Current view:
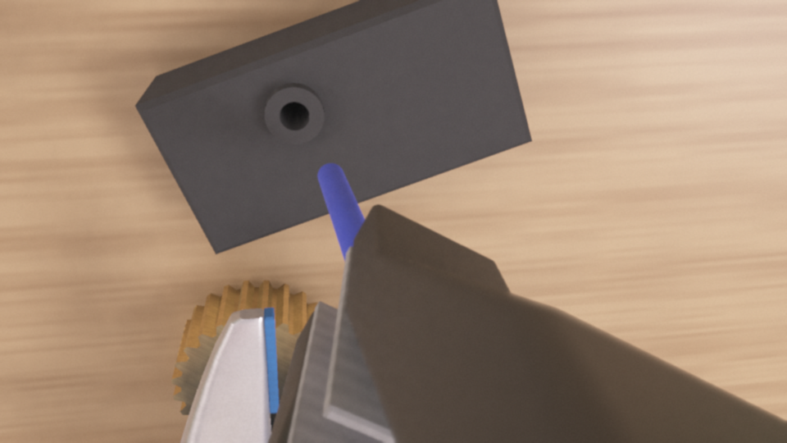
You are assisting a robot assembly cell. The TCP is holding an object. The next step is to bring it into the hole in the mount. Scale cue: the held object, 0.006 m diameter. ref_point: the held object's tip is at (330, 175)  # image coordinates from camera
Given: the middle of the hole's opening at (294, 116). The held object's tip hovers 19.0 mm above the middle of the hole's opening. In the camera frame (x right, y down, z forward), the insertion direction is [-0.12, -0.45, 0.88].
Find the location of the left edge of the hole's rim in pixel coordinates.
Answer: (279, 116)
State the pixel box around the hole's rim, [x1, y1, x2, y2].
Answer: [279, 101, 309, 130]
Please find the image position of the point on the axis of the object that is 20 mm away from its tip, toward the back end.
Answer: (341, 202)
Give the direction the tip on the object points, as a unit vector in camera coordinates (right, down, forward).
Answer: [-0.19, -0.34, 0.92]
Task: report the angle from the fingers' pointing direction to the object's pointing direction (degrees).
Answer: 12
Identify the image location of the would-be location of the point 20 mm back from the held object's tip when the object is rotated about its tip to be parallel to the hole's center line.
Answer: (334, 214)
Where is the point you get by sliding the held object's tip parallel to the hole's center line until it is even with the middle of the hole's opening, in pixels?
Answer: (327, 146)
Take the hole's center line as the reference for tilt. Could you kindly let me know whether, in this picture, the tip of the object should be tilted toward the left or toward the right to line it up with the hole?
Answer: The tip should be tilted toward the right.
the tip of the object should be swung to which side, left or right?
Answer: right
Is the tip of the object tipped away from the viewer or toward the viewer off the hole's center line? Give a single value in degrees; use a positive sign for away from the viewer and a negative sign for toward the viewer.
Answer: 7
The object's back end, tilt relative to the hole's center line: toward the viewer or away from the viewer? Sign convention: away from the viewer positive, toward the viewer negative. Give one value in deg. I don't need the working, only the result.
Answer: -7
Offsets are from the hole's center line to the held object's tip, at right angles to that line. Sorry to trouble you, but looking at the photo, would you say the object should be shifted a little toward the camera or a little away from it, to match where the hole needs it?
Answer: toward
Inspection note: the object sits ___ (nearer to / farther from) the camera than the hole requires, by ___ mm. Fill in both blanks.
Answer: Farther from, 8.3 mm
